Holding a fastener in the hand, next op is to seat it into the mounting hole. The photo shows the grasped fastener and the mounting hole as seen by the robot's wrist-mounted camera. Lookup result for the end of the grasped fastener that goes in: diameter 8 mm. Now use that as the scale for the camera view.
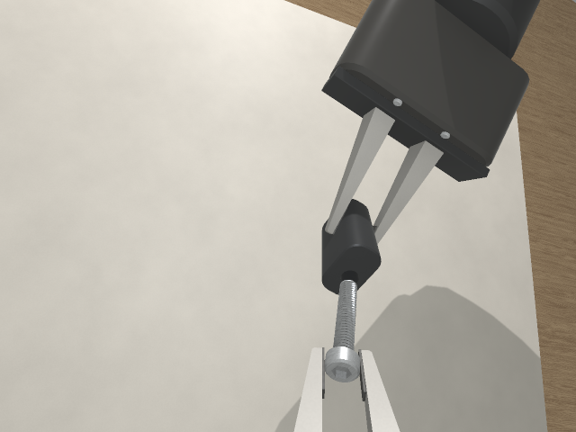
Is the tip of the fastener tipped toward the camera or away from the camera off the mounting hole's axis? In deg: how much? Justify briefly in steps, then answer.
If it were straight, the fastener would be seen about 40° from end-on
It's seen about 41° from end-on
Its tail end leans 41 - 40 = 1° away from the camera, so its tip points toward the camera
Answer: 1 deg toward
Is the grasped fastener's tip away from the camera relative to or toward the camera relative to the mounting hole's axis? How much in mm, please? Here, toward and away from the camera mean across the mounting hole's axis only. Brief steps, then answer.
Tip at (348, 285), mounting hole at (349, 277)
Gap along the axis ≈ 14.7 mm
Pushed straight in, it lands at (346, 266)
Its miss has a component of 11.4 px toward the camera
Scale that way ≈ 1.6 px/mm
Offset = 11.4 / 1.6 = 7.1 mm
Answer: 7.1 mm toward
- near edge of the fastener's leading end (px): (347, 279)
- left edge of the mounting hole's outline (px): (340, 278)
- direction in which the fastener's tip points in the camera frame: [0.20, -0.49, 0.85]
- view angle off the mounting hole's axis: 38 deg
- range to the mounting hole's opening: 17.7 cm
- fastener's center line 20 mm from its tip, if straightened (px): (351, 317)
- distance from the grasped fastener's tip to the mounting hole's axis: 7.2 mm
